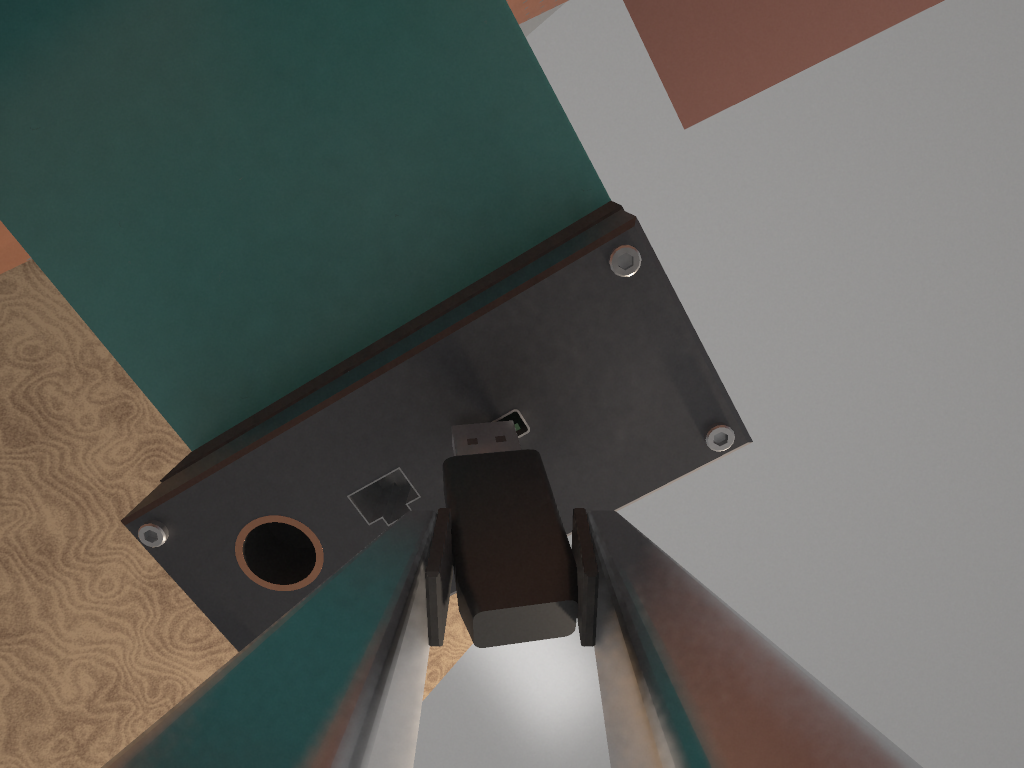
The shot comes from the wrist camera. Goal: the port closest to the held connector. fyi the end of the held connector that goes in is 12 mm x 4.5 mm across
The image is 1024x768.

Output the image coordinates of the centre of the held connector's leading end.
[482, 431]
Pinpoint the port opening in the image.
[495, 435]
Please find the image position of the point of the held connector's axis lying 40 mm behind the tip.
[519, 597]
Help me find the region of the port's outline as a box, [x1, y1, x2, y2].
[462, 410, 529, 459]
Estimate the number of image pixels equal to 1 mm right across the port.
5.1
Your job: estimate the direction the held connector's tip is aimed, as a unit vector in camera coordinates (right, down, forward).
[-0.17, -0.54, 0.82]
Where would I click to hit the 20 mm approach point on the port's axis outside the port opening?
[492, 482]
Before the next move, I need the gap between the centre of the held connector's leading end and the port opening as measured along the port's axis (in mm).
1.6 mm
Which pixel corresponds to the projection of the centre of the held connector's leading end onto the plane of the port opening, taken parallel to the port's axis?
[482, 428]
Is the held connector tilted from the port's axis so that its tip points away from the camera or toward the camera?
toward
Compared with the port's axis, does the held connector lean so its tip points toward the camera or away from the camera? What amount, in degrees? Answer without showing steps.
toward, 13.1°
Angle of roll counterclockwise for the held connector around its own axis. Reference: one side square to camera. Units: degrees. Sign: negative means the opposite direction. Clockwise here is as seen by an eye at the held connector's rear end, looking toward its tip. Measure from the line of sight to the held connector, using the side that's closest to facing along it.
-9.8
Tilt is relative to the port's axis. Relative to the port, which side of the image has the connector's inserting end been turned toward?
Left
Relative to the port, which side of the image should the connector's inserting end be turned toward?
Right
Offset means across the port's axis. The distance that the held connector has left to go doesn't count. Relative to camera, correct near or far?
Far
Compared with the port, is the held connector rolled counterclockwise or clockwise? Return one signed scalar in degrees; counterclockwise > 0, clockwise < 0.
-30.8
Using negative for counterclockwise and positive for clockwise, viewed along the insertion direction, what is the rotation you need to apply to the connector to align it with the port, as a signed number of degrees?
-30.8°
